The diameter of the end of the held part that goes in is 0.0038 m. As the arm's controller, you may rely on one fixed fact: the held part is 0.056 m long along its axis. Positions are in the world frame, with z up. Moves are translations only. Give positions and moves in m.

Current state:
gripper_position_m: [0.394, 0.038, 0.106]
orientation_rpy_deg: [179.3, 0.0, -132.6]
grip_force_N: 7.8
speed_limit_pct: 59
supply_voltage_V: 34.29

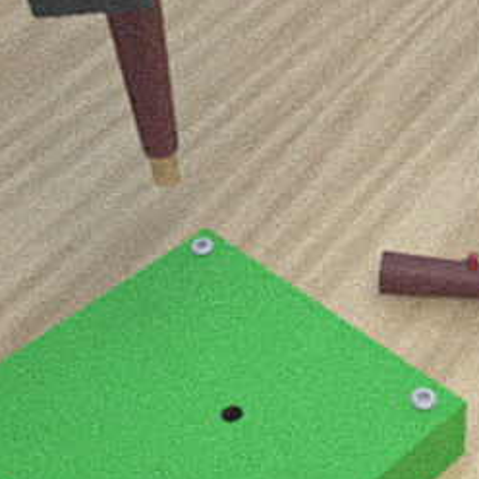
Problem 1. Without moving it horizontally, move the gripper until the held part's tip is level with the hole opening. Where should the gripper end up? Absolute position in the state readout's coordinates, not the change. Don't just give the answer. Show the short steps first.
Now at [0.394, 0.038, 0.106]
Move by [0.000, 0.000, -0.056]
x: 0.394 + 0.000 = 0.394
y: 0.038 + 0.000 = 0.038
z: 0.106 - 0.056 = 0.050
Answer: [0.394, 0.038, 0.050]

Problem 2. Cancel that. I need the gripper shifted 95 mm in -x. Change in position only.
[-0.095, 0.000, 0.000]
